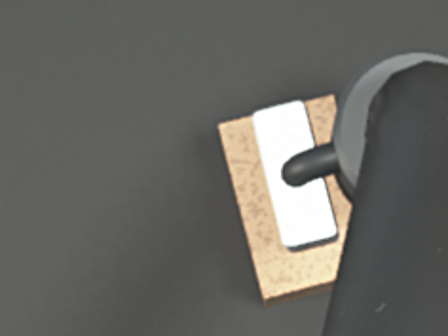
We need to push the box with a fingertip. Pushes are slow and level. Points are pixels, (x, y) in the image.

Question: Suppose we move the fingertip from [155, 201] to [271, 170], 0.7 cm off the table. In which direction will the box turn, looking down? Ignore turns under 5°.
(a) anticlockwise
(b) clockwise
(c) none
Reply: b
